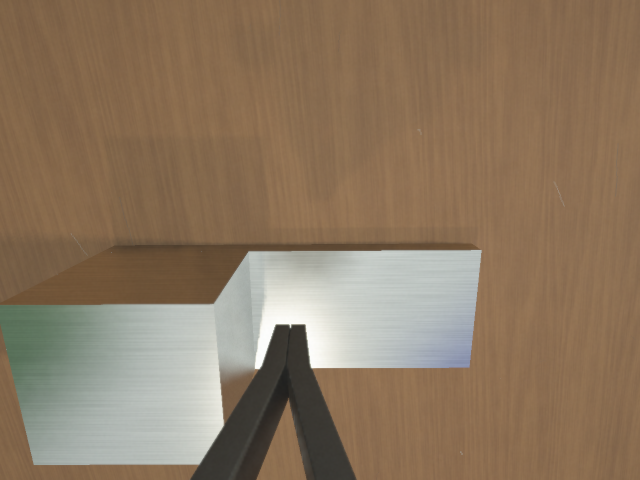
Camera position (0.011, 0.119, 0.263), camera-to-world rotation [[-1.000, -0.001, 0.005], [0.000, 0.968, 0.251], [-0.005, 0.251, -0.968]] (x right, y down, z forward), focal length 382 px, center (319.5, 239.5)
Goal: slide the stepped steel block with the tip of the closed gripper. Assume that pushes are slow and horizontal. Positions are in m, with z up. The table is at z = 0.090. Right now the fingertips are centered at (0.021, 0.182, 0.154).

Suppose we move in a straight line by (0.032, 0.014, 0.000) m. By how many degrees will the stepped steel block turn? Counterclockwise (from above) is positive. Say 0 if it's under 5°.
0

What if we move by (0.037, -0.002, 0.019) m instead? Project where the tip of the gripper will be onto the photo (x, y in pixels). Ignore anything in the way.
(146, 372)

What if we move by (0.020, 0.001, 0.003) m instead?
(227, 350)
